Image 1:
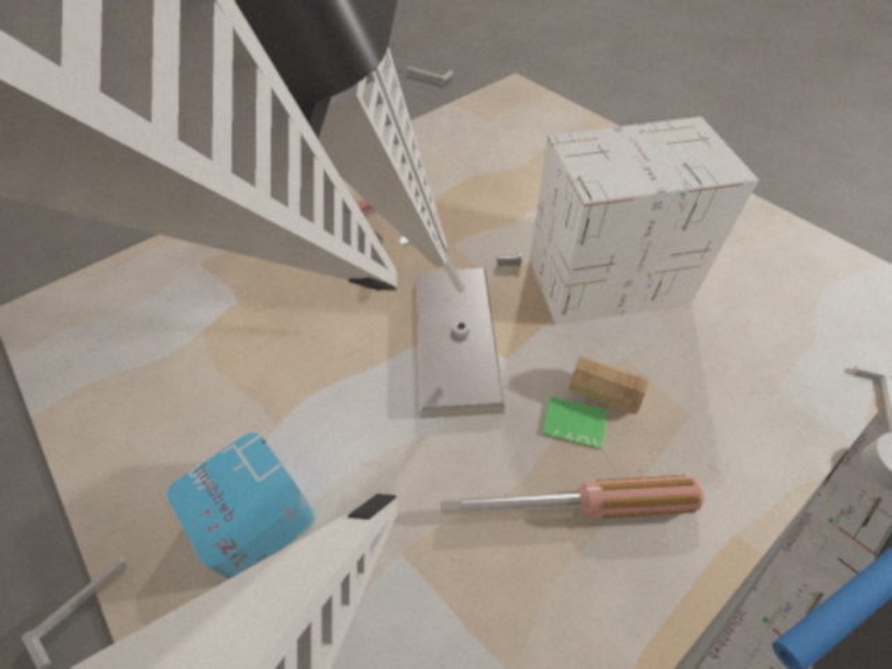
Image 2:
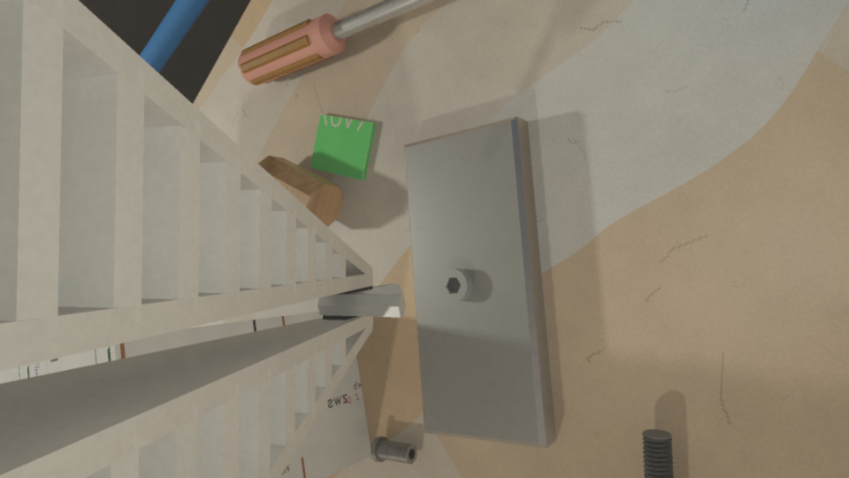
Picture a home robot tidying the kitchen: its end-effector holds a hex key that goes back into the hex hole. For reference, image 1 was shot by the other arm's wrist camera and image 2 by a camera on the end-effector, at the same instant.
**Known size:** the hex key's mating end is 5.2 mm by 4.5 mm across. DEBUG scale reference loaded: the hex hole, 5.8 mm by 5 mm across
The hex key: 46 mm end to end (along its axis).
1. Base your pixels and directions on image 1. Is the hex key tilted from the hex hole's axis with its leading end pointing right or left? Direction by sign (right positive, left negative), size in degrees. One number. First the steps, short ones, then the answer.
Leading end at [461, 289]
20 mm back along its center line: [448, 265]
If it were straight, that would be at [461, 264]
The difference has a component of 13.3 px left
At about 1.9 px/mm, that's 13.3 / 1.9 = 7.0 mm
Its back end leans asin(7.0 / 20) = 20° that way, so its leading end points right
Answer: 20
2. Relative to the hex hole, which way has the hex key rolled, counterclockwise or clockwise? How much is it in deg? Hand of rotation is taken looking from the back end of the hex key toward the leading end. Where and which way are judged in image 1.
Clockwise, 5°
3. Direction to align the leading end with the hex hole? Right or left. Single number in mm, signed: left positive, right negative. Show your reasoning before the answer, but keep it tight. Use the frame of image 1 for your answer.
Leading end at [461, 289], hex hole at [460, 325]
Gap along the axis ≈ 31.9 mm
Pushed straight in, it lands at [461, 325]
Its miss has a component of 0.3 px right
Scale that way ≈ 1.66 px/mm
Offset = 0.3 / 1.66 = 0.2 mm
Answer: 0.2
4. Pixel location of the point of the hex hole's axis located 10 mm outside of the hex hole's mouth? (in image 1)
[460, 315]
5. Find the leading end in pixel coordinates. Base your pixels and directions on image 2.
[394, 291]
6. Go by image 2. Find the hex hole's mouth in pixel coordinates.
[452, 285]
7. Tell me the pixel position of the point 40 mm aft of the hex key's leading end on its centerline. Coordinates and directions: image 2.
[340, 302]
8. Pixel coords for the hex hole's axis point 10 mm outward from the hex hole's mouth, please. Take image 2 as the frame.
[436, 286]
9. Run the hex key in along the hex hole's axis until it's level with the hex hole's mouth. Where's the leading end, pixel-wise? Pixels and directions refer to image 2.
[452, 285]
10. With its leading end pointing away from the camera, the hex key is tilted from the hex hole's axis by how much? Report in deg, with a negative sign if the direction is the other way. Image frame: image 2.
20
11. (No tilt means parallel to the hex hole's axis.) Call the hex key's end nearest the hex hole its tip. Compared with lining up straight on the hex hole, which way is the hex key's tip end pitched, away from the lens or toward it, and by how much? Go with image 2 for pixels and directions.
Away from the lens, 20°
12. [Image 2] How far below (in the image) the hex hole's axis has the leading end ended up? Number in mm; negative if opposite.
0.0
